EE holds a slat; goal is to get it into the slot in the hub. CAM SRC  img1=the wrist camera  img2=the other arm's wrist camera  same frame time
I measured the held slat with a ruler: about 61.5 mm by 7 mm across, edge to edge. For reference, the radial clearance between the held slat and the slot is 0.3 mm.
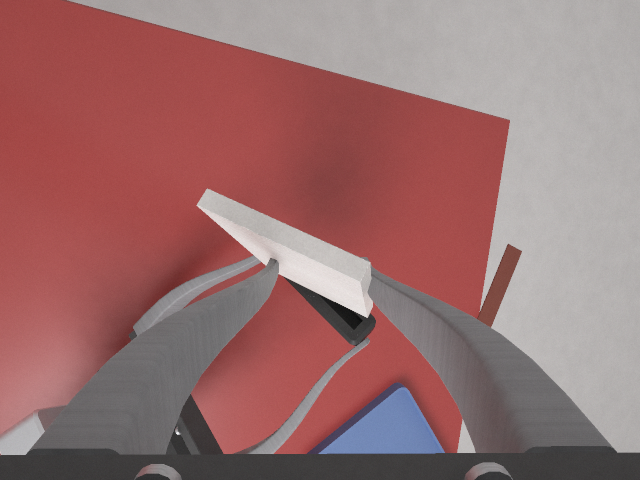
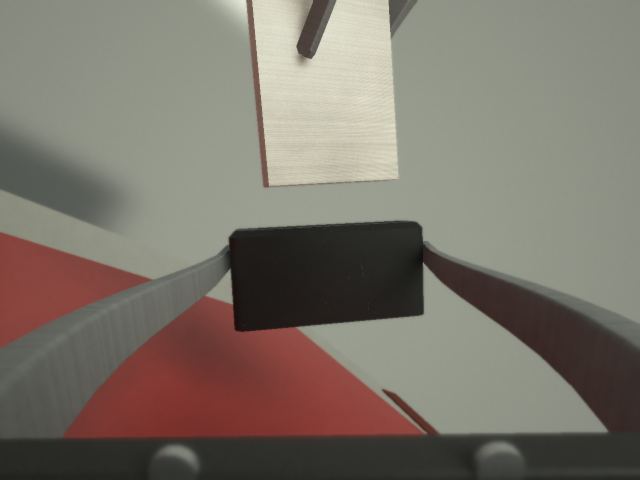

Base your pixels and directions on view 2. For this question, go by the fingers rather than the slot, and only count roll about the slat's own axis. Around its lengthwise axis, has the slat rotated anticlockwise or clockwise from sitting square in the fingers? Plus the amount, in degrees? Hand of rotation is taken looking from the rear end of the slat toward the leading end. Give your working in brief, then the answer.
Across its leading end, its midline runs from [266, 186] to [393, 180]
Square in the fingers, that would run from [287, 183] to [370, 182]
So it's rolled about 28° clockwise
So: clockwise, 28°
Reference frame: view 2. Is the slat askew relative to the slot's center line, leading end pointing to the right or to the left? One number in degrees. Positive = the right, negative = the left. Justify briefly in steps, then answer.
Leading end at [335, 183]
50 mm back along its center line: [326, 60]
If it were straight, that would be at [330, 60]
The difference has a component of 4.2 px to the left
At about 2.43 px/mm, that's 4.2 / 2.43 = 1.7 mm
Its rear end leans asin(1.7 / 50) = 2° that way, so its leading end points to the right
So: +2
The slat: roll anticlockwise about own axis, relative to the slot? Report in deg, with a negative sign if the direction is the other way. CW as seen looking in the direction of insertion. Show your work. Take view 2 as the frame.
Across its leading end, its midline runs from [266, 186] to [393, 180]
Matched to the slot, that would run from [262, 188] to [404, 178]
So it's rolled about 18° anticlockwise
So: +18
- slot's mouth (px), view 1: [321, 288]
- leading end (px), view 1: [320, 287]
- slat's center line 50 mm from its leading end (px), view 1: [304, 266]
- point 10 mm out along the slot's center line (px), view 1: [319, 286]
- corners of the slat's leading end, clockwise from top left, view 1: [276, 259], [373, 306], [367, 318], [271, 270]
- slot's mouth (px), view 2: [330, 224]
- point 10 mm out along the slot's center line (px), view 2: [329, 201]
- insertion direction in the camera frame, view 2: [0.04, 0.99, 0.10]
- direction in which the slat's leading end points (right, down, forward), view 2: [0.08, 0.99, 0.10]
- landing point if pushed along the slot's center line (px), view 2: [337, 224]
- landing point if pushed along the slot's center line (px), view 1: [323, 292]
